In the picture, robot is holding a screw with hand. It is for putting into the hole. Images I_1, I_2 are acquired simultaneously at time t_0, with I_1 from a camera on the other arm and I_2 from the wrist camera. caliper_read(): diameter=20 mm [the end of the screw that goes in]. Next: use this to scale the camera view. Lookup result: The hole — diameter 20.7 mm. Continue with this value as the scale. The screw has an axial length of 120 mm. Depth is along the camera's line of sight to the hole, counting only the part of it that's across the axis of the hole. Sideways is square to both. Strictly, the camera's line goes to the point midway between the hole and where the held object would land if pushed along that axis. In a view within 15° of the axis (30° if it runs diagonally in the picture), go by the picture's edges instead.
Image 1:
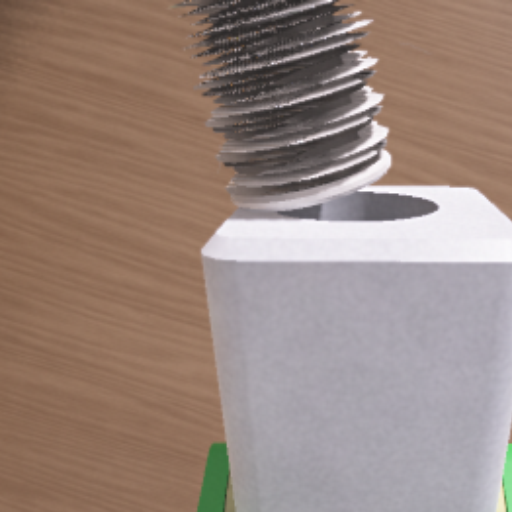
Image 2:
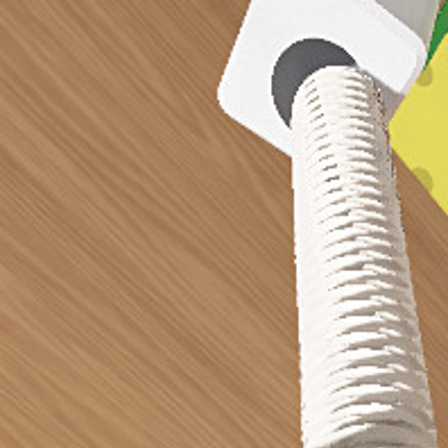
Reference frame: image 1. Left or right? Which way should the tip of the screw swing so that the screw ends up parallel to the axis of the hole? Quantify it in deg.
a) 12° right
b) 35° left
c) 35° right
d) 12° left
d

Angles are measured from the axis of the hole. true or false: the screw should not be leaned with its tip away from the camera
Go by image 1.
true

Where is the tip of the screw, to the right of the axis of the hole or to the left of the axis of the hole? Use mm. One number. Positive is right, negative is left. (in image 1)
-4.9

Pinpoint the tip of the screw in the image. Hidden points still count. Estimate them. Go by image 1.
(311, 184)

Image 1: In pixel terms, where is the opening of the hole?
(353, 204)

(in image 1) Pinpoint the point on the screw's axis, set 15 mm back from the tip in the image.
(275, 29)

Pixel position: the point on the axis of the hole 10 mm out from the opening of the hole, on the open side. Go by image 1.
(353, 107)

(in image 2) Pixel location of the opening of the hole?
(319, 95)

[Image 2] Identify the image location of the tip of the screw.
(338, 115)

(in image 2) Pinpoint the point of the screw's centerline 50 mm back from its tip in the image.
(353, 275)

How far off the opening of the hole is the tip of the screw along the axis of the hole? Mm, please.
2.2 mm

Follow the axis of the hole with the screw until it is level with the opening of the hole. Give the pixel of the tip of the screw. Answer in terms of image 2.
(340, 109)

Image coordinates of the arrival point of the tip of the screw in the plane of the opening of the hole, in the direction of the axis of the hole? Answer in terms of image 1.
(312, 204)

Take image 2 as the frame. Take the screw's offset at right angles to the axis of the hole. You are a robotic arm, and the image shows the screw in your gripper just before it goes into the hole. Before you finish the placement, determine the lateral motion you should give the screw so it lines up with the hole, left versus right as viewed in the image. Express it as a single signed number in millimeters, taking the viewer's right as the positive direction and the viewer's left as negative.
-4.9 mm

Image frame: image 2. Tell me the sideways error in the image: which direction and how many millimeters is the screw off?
Right, 4.9 mm
